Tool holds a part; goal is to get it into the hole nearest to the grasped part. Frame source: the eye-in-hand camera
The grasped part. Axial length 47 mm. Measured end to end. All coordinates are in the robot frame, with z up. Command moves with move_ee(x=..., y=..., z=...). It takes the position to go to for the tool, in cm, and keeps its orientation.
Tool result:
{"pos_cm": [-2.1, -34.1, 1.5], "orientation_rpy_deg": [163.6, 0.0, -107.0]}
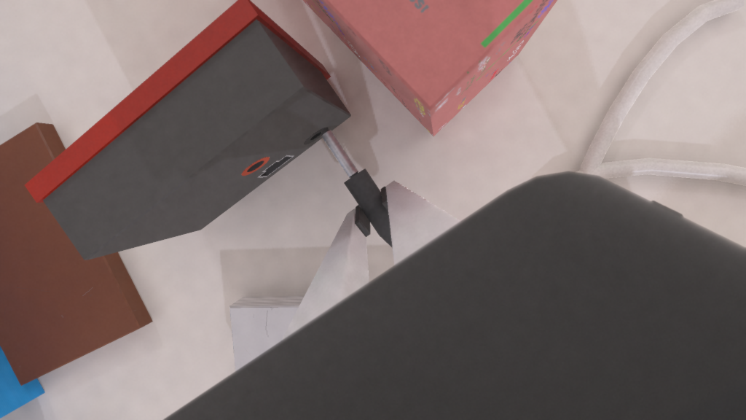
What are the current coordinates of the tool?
[-2.1, -34.1, 1.5]
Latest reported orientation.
[163.6, 0.0, -107.0]
